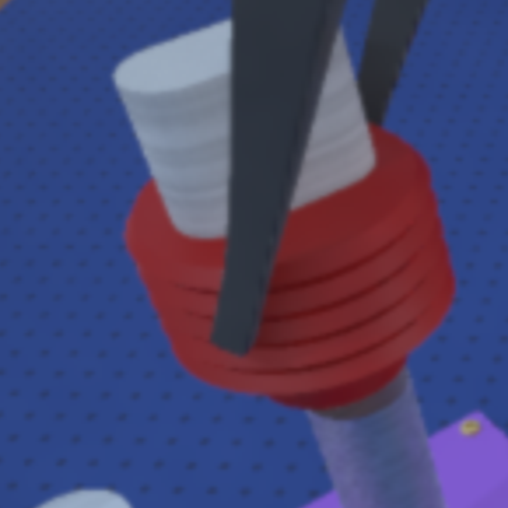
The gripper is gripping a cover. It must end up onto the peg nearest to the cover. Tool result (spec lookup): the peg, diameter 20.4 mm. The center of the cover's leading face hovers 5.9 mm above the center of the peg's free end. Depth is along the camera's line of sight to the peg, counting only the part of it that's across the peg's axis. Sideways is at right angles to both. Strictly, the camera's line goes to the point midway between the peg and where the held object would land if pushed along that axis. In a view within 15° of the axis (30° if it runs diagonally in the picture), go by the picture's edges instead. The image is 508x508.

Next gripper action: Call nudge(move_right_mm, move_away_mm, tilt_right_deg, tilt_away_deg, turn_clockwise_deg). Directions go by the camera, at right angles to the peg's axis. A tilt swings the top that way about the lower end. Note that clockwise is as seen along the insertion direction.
nudge(2.5, -1.2, 0, 0, 0)
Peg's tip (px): [355, 384]
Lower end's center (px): [333, 360]
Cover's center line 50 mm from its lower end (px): [253, 118]
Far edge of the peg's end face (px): [345, 354]
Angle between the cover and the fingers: 27.3°
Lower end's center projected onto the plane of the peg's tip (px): [341, 384]
